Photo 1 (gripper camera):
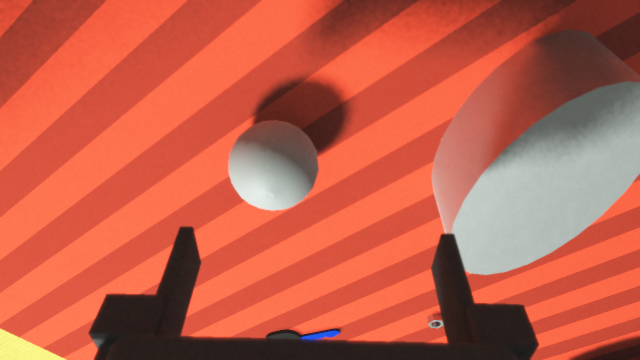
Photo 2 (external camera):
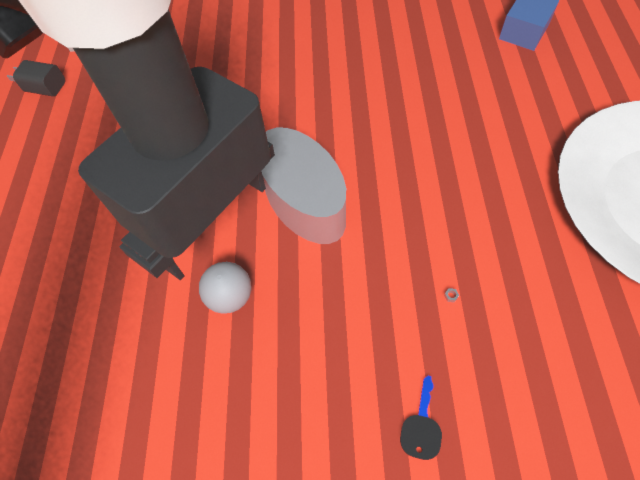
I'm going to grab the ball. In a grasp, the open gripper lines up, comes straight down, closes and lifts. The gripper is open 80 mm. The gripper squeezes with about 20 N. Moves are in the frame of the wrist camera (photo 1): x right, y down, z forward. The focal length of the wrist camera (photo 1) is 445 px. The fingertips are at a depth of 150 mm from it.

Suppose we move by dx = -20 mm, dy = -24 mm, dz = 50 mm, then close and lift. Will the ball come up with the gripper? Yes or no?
Yes

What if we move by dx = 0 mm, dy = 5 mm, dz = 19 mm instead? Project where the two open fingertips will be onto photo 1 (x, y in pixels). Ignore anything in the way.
(211, 249) and (422, 255)

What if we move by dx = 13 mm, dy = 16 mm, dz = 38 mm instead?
(253, 268) and (443, 273)

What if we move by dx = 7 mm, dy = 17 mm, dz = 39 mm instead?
(240, 271) and (428, 276)

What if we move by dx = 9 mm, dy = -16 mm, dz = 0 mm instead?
(223, 197) and (460, 203)

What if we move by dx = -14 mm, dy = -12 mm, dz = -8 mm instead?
(149, 210) and (398, 216)

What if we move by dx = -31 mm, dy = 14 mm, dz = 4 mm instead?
(111, 281) and (341, 287)

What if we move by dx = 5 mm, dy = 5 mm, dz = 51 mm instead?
(240, 238) and (417, 243)

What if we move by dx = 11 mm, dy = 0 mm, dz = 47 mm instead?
(251, 229) and (432, 233)
